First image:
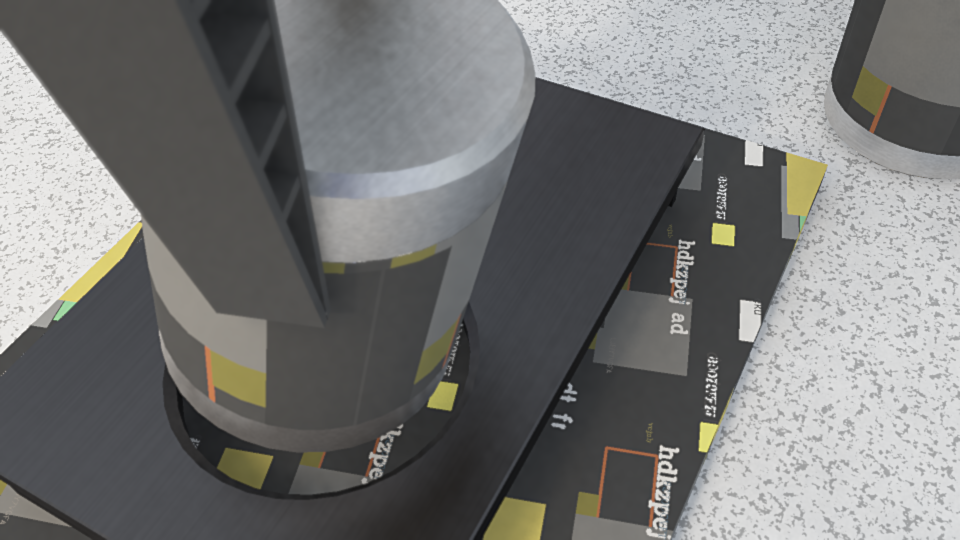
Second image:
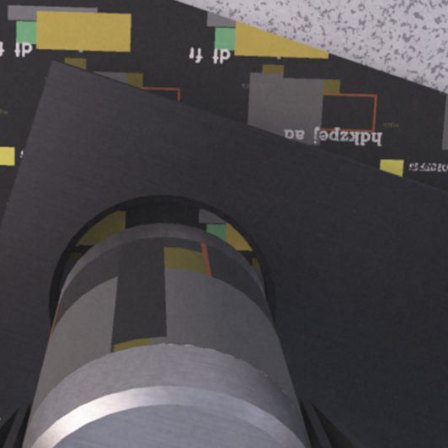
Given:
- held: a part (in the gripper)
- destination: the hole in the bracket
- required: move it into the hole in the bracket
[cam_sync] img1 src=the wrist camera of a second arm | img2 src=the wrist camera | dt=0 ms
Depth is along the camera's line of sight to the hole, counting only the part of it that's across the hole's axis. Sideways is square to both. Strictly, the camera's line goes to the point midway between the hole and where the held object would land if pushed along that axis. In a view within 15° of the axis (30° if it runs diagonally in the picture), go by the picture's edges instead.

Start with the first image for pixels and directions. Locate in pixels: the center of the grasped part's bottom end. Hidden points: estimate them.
(311, 326)
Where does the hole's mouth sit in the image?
(322, 352)
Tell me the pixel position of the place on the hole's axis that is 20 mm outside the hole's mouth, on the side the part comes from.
(301, 289)
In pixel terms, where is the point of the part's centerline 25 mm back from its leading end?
(318, 244)
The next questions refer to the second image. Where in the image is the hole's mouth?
(162, 307)
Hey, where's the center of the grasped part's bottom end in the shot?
(162, 314)
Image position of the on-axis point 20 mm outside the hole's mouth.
(162, 330)
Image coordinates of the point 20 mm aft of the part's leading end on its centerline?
(163, 358)
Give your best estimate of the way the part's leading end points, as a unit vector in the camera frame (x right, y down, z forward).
[0.00, -0.37, 0.93]
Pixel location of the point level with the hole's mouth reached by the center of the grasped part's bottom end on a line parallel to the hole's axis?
(162, 305)
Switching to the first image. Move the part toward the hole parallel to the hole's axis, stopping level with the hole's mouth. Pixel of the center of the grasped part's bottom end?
(319, 352)
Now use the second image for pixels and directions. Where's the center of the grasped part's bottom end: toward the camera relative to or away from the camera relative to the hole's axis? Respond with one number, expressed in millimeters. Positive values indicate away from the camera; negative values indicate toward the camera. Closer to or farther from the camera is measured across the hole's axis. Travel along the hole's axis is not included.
-0.5
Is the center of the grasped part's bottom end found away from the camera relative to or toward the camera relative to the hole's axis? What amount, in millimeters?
0.5 mm toward
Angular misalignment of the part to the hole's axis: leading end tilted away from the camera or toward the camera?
Toward
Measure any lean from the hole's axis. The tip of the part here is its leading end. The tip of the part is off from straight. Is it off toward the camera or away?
toward
